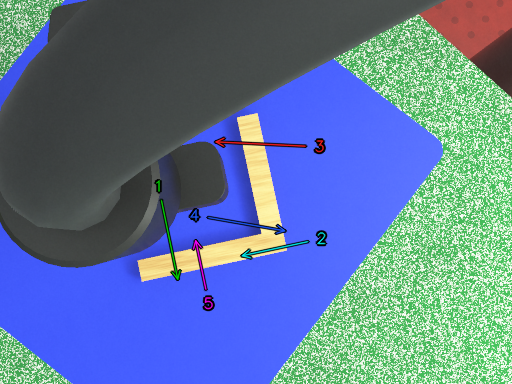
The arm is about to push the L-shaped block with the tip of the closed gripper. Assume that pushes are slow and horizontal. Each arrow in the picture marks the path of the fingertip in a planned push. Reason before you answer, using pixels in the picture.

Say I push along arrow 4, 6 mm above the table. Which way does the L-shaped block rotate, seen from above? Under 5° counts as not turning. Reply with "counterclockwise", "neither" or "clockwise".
Center of mass: (233, 218)
Path: (208, 217) to (284, 230)
Looking along the push, its line passes 3 mm right of the center of mass.
That leaves almost no lever to turn it.
Answer: neither
